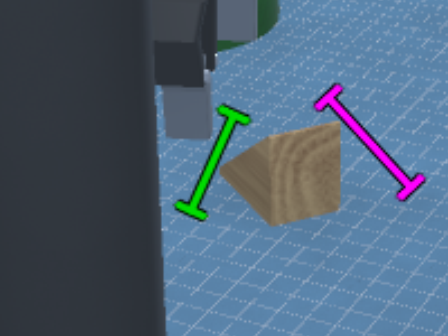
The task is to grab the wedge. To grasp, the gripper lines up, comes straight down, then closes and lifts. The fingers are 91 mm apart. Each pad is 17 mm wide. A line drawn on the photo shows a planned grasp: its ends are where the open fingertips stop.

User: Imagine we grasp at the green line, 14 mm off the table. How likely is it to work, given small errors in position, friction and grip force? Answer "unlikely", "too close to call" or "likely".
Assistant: unlikely
